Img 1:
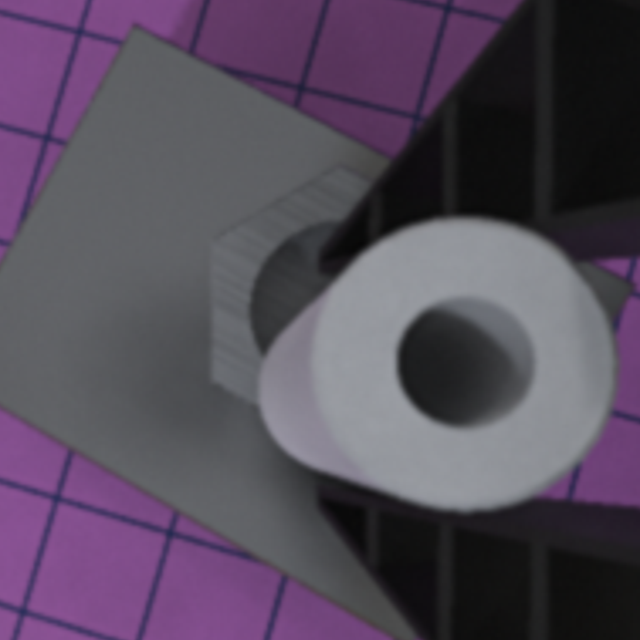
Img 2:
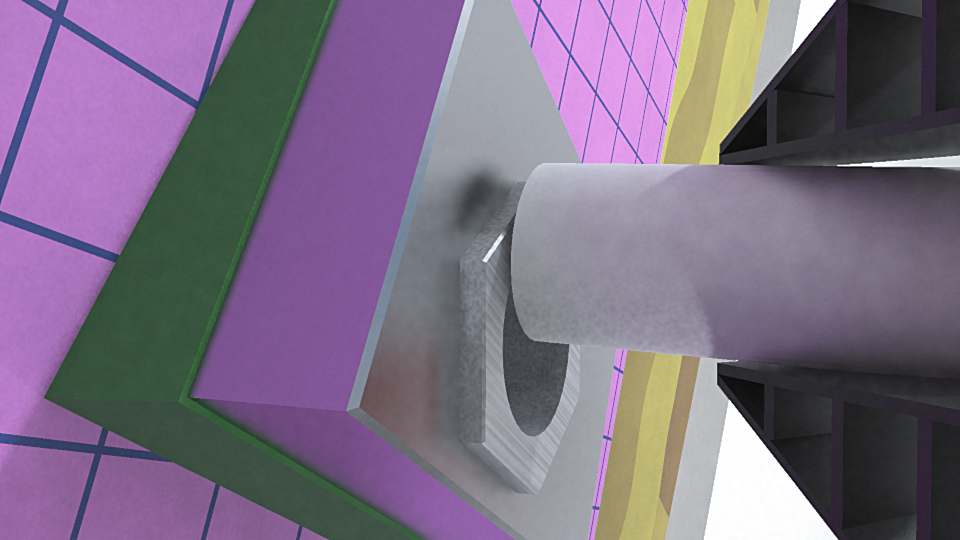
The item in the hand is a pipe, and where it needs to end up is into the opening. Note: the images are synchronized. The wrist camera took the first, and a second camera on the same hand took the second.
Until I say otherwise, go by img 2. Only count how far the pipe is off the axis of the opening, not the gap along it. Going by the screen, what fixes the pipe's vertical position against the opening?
Bring it lower

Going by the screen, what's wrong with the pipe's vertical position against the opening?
It's high

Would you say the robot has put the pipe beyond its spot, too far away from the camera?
No

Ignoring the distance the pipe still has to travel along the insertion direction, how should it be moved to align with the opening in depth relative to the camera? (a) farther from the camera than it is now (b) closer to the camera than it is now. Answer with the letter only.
a

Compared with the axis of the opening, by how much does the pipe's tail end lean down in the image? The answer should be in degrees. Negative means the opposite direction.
3
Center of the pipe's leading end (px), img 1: (343, 390)
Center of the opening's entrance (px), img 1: (341, 309)
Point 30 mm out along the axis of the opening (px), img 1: (375, 294)
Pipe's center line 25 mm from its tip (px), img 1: (371, 383)
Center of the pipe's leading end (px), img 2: (544, 252)
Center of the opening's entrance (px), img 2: (539, 338)
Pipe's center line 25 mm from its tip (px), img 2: (704, 260)
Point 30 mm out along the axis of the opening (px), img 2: (733, 347)
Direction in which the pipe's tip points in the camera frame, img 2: [-0.91, -0.06, 0.41]
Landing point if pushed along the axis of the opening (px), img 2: (539, 252)
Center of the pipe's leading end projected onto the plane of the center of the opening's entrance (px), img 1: (342, 390)

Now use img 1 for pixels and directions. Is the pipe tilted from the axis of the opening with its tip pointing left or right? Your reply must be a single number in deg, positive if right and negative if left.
0

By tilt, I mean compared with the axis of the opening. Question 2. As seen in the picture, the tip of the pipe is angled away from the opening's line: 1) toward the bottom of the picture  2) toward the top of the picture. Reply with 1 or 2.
1

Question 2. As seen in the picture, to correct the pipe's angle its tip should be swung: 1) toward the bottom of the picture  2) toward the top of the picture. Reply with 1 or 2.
2
